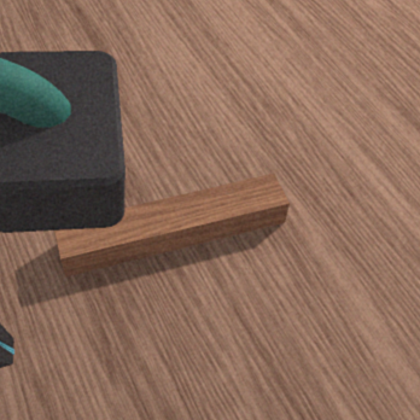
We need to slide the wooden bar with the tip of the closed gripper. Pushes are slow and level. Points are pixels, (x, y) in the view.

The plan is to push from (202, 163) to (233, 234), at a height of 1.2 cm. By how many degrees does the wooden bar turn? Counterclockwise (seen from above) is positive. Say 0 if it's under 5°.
-30

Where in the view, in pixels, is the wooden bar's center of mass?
(173, 223)

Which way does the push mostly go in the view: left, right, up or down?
down
